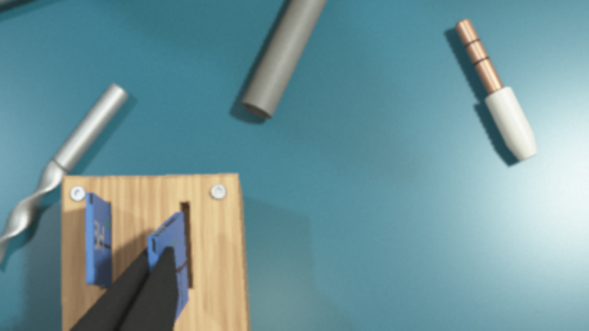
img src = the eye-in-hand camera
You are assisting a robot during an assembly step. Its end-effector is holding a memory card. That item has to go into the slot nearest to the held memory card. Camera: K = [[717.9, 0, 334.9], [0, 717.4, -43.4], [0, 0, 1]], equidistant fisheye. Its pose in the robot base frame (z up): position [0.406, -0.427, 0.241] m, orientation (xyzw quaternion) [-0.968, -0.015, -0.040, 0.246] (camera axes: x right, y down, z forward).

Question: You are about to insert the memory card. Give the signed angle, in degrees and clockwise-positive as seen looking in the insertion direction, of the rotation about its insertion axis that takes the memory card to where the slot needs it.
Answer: -2°

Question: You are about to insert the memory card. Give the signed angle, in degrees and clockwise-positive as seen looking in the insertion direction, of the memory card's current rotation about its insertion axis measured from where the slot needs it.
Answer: +2°

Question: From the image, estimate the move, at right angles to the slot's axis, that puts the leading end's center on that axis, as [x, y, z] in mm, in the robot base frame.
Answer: [-0.7, 4.3, 0.0]

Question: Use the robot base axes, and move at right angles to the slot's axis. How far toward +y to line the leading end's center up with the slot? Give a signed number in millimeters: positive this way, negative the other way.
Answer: 4.3

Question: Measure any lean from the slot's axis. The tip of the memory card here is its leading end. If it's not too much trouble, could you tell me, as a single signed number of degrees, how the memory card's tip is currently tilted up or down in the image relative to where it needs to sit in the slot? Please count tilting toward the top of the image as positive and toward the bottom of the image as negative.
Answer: +19°

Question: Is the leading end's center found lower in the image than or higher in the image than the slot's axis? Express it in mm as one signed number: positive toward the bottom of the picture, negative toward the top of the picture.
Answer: 4.3

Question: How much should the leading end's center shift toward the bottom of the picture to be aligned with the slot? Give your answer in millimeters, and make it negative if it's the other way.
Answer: -4.3

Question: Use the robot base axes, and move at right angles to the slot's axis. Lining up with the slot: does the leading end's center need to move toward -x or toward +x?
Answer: -x

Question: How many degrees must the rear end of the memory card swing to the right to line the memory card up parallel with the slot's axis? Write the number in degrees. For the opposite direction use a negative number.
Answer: 3

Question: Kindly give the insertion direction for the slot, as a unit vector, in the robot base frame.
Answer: [0.00, 0.00, -1.00]

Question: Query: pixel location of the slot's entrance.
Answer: (185, 244)

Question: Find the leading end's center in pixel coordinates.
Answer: (182, 256)

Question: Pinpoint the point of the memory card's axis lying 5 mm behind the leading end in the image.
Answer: (178, 261)

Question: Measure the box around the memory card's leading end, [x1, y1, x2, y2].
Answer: [175, 211, 189, 299]

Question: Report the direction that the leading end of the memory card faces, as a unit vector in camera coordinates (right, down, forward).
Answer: [-0.02, 0.17, 0.98]

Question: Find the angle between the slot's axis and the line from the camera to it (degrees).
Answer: 8°

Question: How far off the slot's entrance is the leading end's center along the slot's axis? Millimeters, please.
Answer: Hard to tell from nearly end-on: probably 0 to 21 mm. A look from the side would settle it.

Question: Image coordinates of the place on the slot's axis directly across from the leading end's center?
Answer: (180, 240)

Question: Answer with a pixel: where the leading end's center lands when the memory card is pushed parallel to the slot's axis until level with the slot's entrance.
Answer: (187, 259)

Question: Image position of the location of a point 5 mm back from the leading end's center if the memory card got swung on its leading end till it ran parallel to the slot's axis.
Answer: (179, 254)

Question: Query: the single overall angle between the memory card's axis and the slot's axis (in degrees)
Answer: 19°
